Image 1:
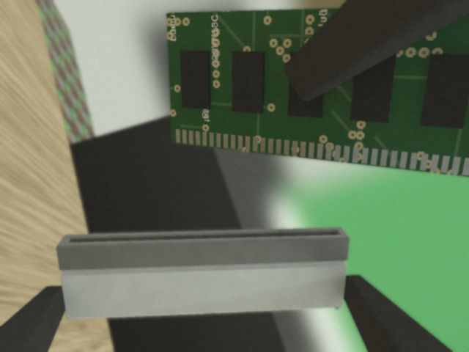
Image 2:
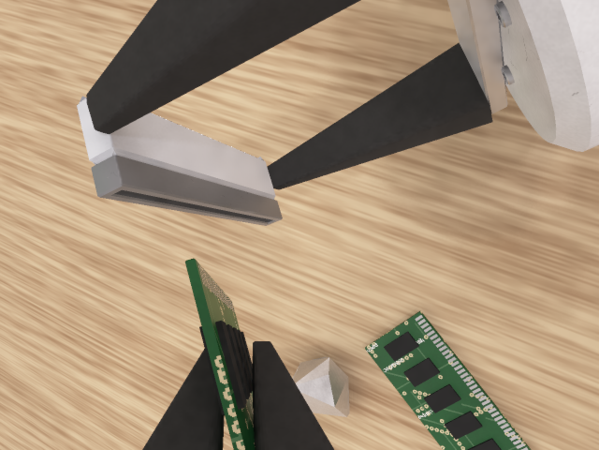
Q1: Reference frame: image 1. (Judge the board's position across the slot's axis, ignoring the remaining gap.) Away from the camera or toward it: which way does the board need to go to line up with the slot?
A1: away

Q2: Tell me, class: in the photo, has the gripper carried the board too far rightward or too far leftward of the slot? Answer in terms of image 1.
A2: It has carried it too far rightward.
